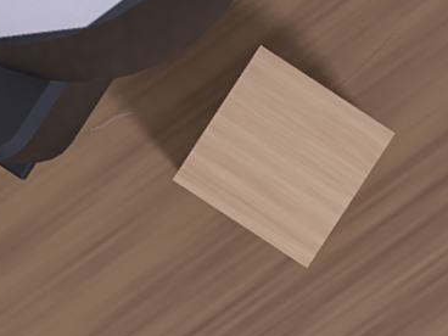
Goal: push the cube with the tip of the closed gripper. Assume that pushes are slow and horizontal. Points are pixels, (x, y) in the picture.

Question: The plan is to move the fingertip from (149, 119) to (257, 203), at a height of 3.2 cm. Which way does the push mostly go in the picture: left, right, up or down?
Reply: right

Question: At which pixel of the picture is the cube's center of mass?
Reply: (283, 157)

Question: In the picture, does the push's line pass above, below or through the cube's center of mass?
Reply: Below it

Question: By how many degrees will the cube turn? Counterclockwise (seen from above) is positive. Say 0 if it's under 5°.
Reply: 26
